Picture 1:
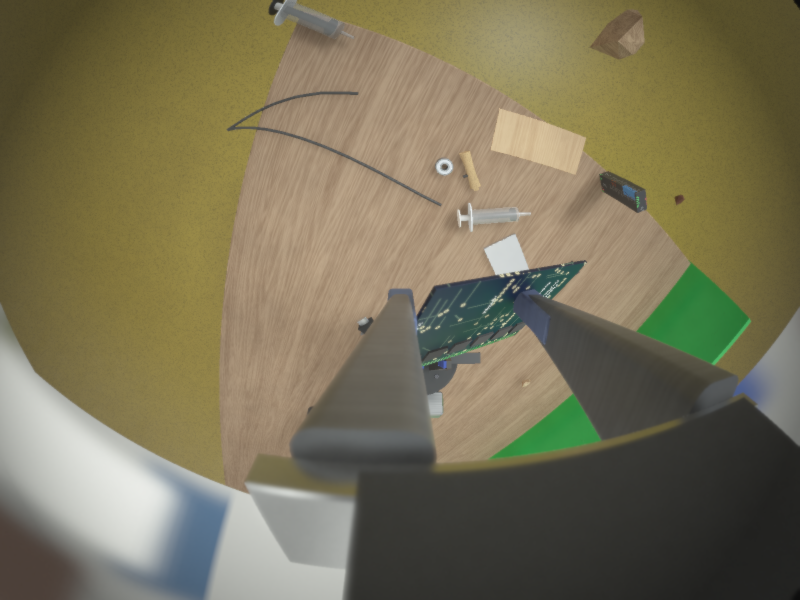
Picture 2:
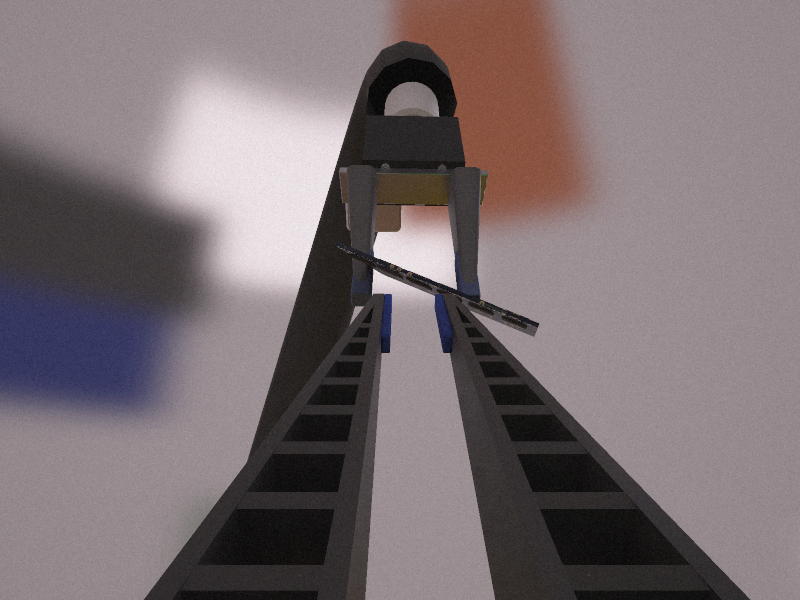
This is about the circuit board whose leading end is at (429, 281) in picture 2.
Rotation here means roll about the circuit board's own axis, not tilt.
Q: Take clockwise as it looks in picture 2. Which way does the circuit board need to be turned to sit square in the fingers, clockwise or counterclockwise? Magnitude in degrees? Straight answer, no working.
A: Counterclockwise, 23°
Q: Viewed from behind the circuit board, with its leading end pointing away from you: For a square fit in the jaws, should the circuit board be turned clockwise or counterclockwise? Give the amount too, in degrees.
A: Clockwise, 23°
